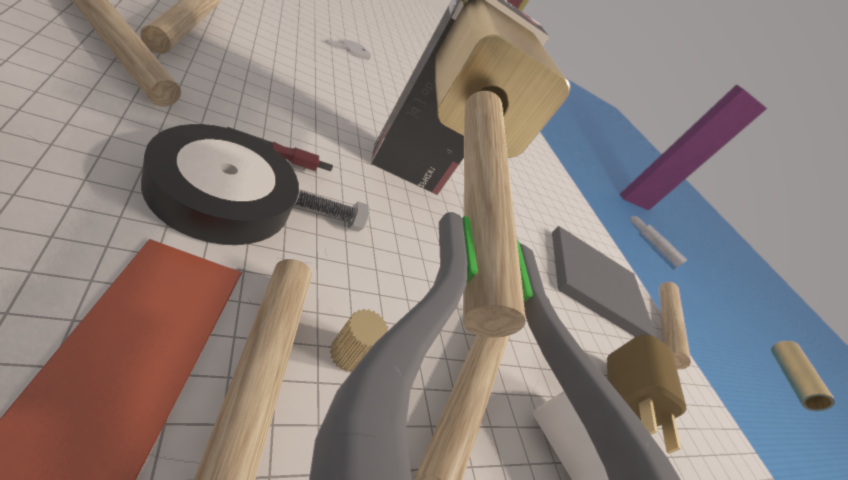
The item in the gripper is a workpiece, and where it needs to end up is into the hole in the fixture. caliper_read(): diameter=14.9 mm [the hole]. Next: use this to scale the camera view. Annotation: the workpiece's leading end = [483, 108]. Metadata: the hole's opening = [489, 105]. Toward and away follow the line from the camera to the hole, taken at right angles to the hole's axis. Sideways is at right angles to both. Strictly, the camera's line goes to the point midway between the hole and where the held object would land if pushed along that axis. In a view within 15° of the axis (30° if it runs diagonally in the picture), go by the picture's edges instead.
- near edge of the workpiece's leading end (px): [478, 91]
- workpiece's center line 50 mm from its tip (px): [487, 197]
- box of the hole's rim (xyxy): [470, 86, 508, 122]
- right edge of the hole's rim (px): [508, 99]
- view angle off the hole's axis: 25°
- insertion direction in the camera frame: [0.00, -0.66, 0.75]
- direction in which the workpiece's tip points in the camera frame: [0.07, -0.74, 0.67]
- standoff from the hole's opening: 7.9 mm
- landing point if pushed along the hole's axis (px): [480, 99]
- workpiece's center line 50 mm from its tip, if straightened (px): [502, 181]
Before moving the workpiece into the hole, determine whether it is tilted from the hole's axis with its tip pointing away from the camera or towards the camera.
towards
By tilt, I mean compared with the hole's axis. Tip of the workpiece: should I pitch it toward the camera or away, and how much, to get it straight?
Away, 5°
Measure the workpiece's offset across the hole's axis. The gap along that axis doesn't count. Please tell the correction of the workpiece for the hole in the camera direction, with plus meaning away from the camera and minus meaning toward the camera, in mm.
+3.3 mm
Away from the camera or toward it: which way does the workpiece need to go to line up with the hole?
away
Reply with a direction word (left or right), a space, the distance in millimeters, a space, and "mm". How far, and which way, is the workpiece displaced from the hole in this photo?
left 2.7 mm
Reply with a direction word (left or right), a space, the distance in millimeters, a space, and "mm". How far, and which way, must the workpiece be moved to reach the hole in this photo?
right 2.7 mm
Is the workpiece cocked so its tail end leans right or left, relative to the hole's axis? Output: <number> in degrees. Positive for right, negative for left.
-6
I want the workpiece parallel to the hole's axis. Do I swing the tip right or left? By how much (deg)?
left, 6°
